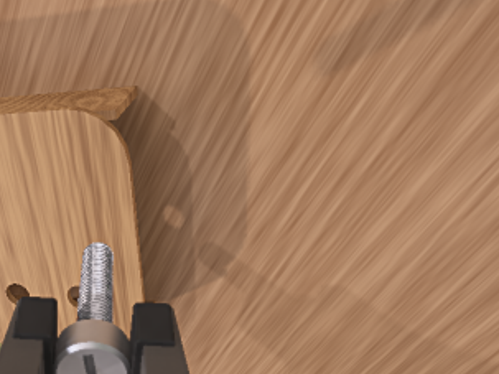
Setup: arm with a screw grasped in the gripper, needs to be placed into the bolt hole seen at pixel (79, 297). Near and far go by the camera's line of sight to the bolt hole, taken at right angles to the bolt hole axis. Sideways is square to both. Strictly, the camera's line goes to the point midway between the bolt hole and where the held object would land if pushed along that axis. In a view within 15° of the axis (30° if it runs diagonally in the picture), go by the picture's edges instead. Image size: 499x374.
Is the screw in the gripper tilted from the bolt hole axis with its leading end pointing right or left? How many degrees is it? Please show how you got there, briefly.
Leading end at [98, 255]
50 mm back along its center line: [92, 358]
If it were straight, that would be at [41, 350]
The difference has a component of 48.1 px right
At about 3.97 px/mm, that's 48.1 / 3.97 = 12.1 mm
Its rear end leans asin(12.1 / 50) = 14° that way, so its leading end points left
Answer: left, 14°
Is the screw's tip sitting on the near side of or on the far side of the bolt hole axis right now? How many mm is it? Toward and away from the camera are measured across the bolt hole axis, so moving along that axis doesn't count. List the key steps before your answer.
Leading end at [98, 255], bolt hole at [79, 297]
Gap along the axis ≈ 24.8 mm
Pushed straight in, it lands at [118, 221]
Its miss has a component of 85.1 px to the near side
Scale that way ≈ 2.25 px/mm
Offset = 85.1 / 2.25 = 37.8 mm
Answer: near side, 37.8 mm
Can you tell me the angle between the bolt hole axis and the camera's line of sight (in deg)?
38°
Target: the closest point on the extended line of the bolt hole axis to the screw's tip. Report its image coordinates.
[58, 334]
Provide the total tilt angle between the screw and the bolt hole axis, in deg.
15°
